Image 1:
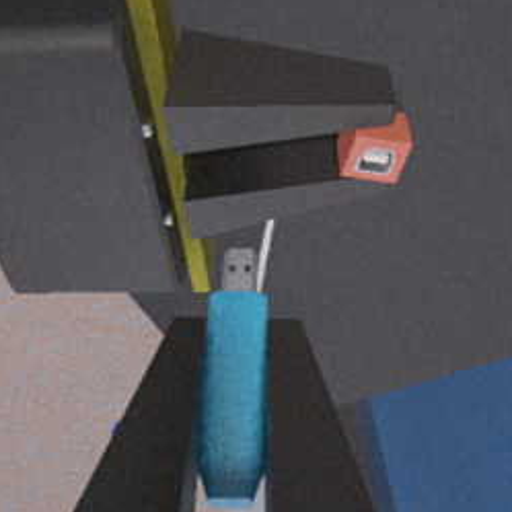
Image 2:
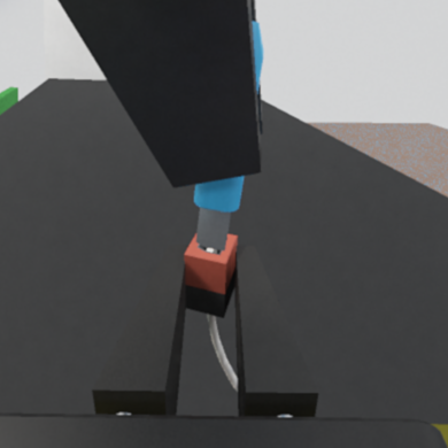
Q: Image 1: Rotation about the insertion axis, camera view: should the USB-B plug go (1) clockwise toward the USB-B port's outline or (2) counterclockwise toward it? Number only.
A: 1
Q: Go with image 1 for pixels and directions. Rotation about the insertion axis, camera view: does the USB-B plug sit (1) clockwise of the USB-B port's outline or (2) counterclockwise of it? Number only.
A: 2
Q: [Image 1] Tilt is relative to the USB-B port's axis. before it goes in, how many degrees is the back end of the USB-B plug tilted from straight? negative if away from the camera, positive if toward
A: -5°
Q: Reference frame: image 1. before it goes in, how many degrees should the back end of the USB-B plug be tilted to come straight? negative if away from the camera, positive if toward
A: +5°
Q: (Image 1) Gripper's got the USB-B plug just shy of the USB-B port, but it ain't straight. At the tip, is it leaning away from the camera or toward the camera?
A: Toward
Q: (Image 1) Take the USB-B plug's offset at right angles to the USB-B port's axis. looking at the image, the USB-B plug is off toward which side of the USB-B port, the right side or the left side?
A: the left side
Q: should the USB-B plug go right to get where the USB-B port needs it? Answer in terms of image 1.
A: yes
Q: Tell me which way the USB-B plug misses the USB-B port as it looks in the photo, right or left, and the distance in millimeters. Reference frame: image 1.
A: Left, 36.5 millimeters
